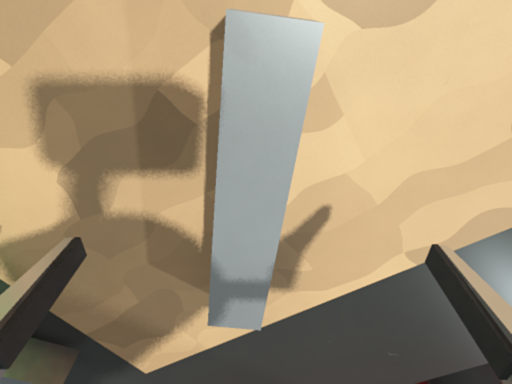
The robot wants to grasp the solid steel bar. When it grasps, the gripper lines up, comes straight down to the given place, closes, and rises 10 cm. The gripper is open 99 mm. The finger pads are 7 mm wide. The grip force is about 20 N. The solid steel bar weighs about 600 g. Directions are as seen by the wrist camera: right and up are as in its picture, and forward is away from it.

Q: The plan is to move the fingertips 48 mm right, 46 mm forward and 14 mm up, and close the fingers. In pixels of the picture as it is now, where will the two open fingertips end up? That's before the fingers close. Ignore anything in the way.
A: [252, 195] and [477, 200]

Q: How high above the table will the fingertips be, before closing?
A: 4 mm

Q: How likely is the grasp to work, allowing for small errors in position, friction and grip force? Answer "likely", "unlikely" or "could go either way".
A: unlikely

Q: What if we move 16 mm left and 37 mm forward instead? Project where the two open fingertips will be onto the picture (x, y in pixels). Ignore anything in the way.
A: [97, 230] and [337, 235]

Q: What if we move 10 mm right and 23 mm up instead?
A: [119, 166] and [462, 172]
